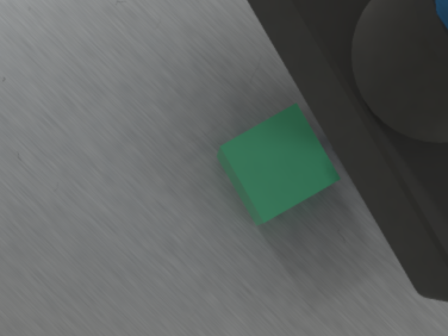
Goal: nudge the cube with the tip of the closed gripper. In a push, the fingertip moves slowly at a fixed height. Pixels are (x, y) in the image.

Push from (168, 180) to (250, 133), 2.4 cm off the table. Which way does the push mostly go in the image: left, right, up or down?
right

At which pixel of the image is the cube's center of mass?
(275, 167)

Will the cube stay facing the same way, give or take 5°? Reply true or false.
false
